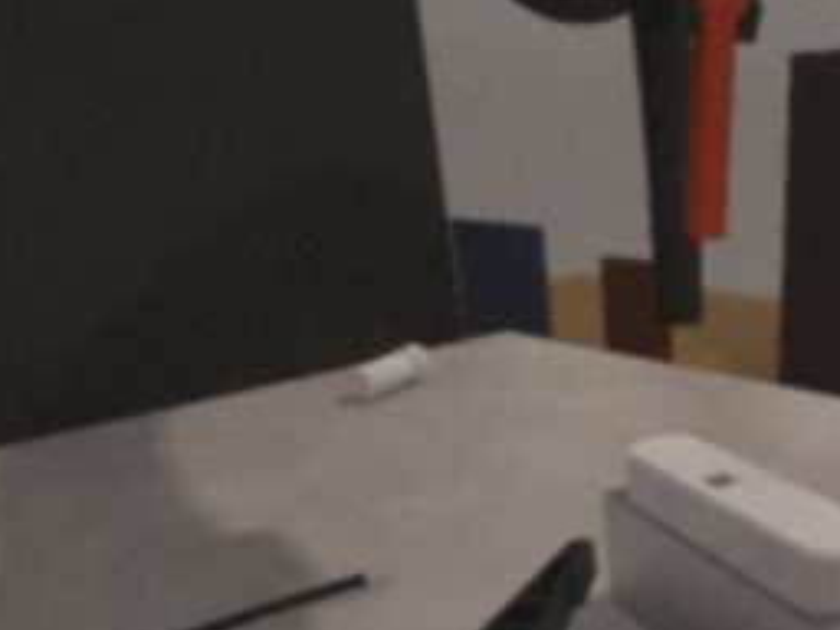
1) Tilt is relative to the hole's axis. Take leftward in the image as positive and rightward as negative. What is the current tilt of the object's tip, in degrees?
2.5°
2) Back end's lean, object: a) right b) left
a
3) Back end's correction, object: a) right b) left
b
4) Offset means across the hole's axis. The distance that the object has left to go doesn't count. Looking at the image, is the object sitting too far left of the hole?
Yes
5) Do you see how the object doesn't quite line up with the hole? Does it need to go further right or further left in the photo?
It needs to go further right.
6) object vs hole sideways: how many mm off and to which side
3.7 mm, left
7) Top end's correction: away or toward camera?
away
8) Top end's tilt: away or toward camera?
toward
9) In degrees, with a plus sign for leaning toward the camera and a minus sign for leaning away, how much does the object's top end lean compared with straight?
+4.7°
